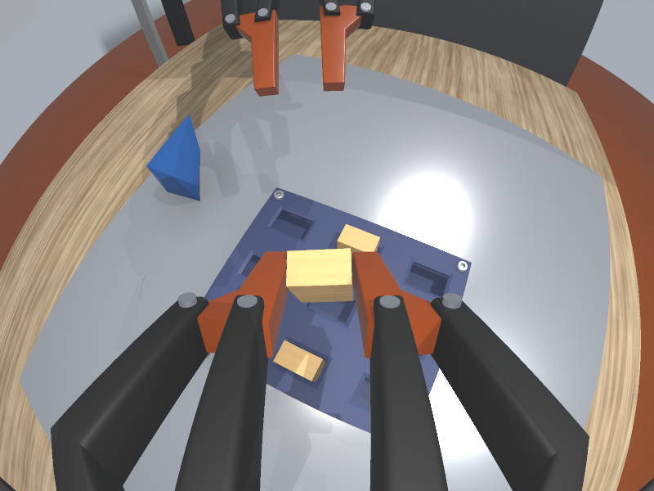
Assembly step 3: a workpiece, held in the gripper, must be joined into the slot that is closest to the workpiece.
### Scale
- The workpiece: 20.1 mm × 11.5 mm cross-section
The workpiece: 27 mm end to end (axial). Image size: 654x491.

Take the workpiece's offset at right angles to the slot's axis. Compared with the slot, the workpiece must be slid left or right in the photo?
Right
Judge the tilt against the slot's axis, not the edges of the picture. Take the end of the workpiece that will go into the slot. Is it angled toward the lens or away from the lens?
Away from the lens
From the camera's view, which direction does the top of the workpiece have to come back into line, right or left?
Right
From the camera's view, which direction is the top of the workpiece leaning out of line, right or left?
Left
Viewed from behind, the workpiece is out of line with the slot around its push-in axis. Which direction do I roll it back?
Clockwise
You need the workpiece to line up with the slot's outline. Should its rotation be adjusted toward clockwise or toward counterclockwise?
It should be adjusted toward clockwise.
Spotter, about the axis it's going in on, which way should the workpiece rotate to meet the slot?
Clockwise
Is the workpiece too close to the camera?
Yes.
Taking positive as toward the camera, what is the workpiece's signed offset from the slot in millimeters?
+4.4 mm
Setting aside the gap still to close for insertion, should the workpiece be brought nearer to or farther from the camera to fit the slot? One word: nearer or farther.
farther
